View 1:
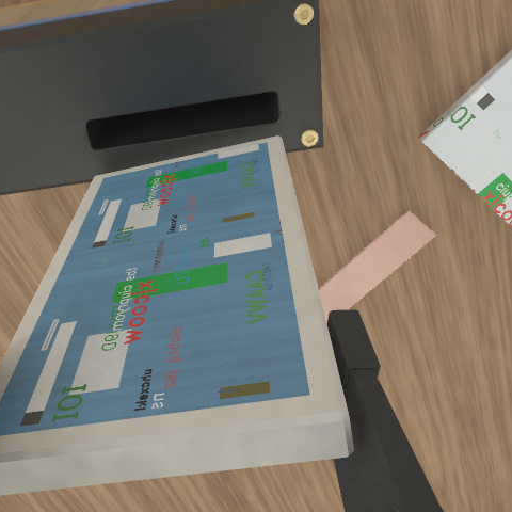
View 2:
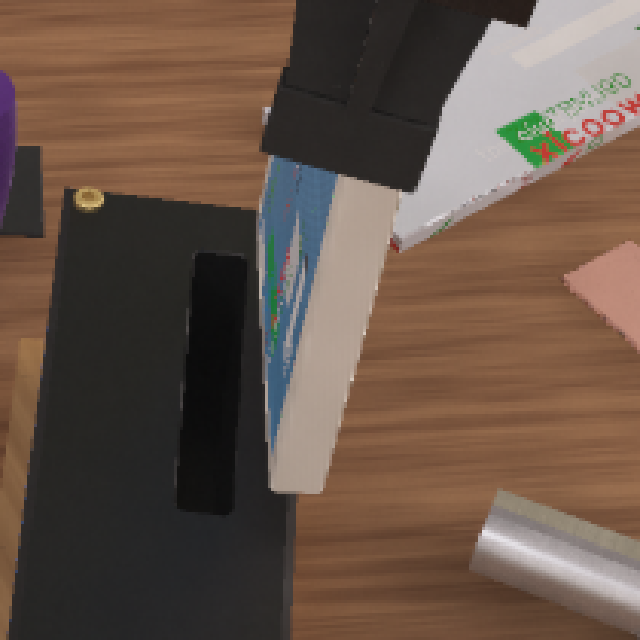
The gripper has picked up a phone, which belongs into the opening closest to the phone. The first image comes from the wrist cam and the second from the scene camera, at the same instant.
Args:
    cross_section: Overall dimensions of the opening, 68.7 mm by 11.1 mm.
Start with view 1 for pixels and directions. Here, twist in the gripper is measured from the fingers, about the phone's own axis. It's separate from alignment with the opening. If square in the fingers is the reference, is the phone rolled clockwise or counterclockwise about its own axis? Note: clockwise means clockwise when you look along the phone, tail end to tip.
counterclockwise
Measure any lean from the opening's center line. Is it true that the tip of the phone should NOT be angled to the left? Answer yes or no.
no
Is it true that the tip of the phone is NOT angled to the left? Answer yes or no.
yes
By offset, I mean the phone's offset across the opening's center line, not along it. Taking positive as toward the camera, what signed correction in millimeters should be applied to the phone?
+14 mm
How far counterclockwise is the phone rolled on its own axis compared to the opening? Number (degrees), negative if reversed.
5
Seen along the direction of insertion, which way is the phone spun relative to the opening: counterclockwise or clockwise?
It's spun counterclockwise.
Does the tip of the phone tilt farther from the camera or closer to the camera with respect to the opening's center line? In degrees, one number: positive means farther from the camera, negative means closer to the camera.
-1
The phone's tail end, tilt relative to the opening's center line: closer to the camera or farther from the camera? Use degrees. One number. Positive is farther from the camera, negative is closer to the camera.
1
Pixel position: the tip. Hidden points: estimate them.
(187, 168)
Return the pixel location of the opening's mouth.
(182, 121)
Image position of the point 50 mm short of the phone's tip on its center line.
(176, 239)
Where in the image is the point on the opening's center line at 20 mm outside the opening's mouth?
(181, 141)
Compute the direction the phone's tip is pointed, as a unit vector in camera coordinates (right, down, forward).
[0.06, -0.53, 0.85]
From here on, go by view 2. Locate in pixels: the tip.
(287, 353)
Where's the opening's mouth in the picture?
(212, 376)
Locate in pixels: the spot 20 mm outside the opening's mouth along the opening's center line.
(224, 311)
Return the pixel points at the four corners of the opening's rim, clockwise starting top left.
(195, 249), (247, 255), (231, 515), (174, 508)
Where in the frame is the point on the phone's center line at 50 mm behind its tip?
(325, 190)
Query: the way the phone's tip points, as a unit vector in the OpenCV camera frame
[-0.04, 0.60, 0.80]
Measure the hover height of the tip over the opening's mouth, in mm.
10 mm
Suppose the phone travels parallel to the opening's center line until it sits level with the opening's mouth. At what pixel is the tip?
(280, 385)
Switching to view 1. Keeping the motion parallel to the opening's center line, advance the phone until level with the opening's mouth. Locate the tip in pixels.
(187, 158)
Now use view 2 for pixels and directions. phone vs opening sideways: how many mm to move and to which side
14 mm, left
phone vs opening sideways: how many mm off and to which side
14 mm, right
